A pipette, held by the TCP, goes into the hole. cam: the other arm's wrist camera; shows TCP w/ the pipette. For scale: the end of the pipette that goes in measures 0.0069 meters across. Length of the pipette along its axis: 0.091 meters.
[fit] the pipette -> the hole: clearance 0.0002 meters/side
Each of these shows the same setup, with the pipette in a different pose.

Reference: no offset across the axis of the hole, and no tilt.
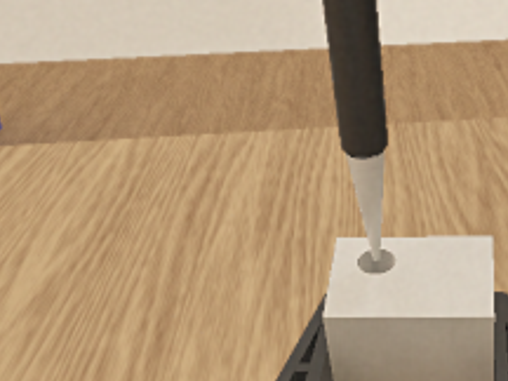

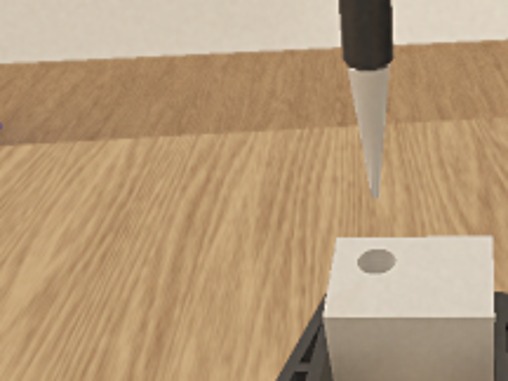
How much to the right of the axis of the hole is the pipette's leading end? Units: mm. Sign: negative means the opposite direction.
1.0
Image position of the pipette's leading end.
(375, 196)
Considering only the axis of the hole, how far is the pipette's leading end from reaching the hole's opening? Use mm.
16.2 mm

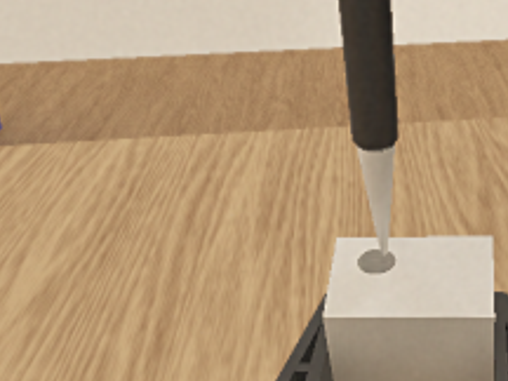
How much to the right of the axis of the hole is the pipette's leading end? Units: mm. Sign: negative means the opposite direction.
1.6
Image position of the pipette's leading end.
(384, 252)
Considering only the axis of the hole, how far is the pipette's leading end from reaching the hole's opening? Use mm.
0.2 mm

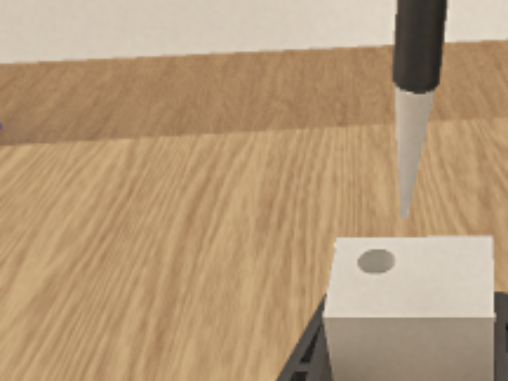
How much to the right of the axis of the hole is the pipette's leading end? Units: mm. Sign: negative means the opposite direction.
5.8
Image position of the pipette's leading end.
(403, 217)
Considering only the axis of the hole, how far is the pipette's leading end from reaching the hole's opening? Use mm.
10.2 mm

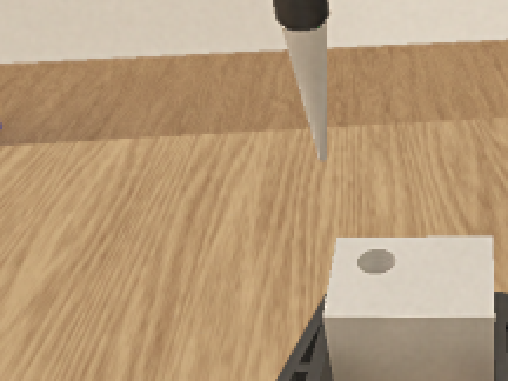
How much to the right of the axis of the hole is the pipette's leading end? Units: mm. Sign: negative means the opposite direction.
-7.3
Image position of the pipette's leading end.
(323, 158)
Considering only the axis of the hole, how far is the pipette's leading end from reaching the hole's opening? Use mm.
25.1 mm

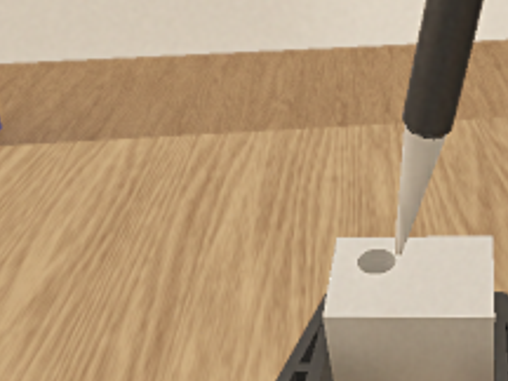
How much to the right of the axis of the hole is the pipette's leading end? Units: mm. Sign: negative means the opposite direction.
4.0
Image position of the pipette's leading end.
(398, 253)
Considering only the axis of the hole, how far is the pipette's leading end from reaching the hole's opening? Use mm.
10.6 mm

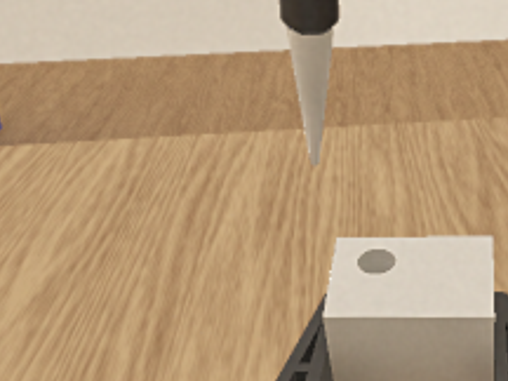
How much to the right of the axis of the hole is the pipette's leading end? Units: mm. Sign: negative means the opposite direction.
-8.5
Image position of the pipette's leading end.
(314, 162)
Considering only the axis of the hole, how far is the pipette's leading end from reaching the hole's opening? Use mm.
29.5 mm

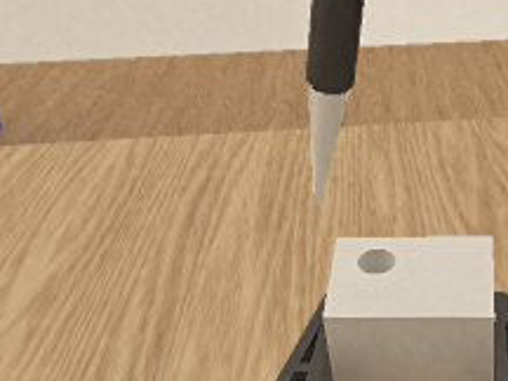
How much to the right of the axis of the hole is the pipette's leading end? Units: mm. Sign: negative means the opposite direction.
-9.6
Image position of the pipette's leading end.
(317, 203)
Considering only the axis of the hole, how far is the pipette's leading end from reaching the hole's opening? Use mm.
10.9 mm
